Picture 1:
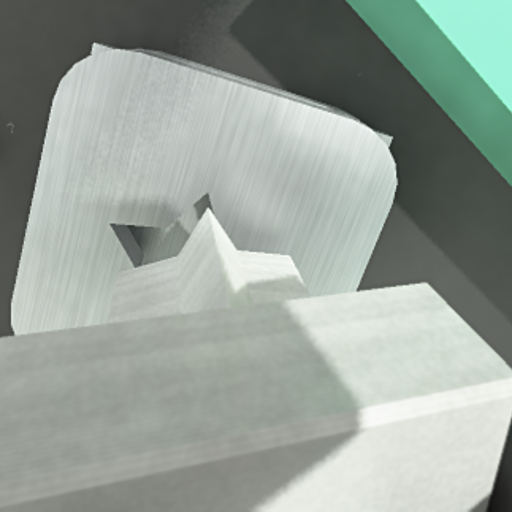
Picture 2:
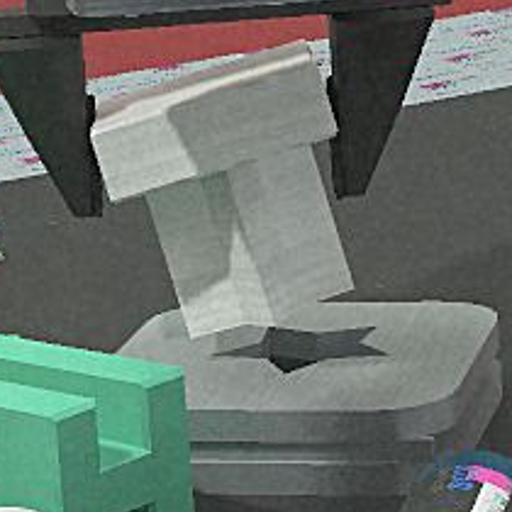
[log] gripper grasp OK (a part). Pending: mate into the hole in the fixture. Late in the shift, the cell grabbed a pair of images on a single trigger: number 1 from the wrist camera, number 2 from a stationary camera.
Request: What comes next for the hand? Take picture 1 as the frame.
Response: Swing the part's rear end 13 degrees left, pivoting on its leading end. Roll it 16 degrees clockwise, as seen from its rear end. Move the part 7.1 mm left and 3.9 mm away from the camera. Then guide it straight in.
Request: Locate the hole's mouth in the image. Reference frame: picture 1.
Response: (184, 269)
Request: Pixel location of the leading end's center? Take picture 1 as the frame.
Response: (207, 287)
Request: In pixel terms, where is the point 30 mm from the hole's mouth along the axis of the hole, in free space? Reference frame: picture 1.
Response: (155, 356)
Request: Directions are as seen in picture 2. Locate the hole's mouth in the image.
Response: (306, 346)
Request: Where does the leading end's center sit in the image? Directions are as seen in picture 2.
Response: (271, 308)
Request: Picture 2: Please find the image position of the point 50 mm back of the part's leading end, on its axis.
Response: (210, 110)
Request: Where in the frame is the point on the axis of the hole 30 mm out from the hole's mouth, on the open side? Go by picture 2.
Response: (298, 225)
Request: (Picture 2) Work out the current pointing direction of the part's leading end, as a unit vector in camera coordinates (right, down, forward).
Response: [0.30, 0.95, 0.10]
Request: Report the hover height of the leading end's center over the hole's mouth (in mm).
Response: 10.8 mm
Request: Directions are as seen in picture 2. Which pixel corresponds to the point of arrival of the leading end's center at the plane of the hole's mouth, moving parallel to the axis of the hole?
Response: (274, 351)
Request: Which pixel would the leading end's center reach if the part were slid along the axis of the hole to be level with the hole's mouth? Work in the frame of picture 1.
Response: (213, 263)
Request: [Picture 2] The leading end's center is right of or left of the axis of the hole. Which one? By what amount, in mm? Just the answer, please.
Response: left, 7.7 mm
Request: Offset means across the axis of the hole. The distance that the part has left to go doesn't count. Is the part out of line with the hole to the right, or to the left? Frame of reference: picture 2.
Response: left
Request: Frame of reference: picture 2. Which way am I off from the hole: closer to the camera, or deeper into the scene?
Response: Closer to the camera.
